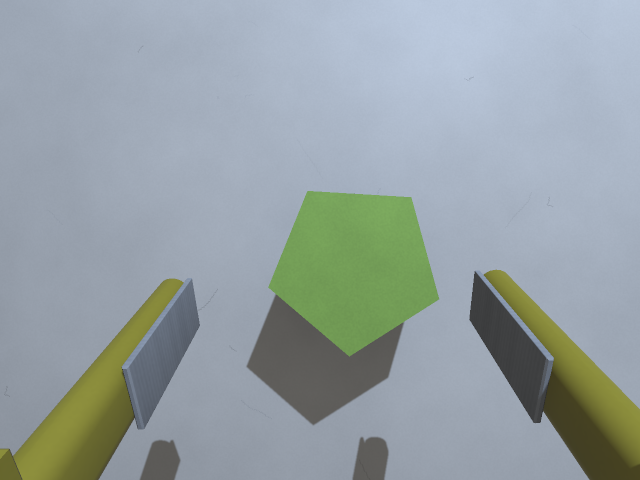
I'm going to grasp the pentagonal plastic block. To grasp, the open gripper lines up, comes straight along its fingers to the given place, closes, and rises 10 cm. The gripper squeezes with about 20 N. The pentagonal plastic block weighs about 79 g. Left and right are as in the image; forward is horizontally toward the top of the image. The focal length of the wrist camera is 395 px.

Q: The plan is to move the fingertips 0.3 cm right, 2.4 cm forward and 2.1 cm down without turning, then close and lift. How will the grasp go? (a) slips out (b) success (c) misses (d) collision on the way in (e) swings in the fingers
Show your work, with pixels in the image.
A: Open fingertips: (233, 218) and (456, 211)
Their height above the table: 5.3 cm
Way in: clear.
Between the pads: nothing. They close 0.9 cm short of it.
Answer: c
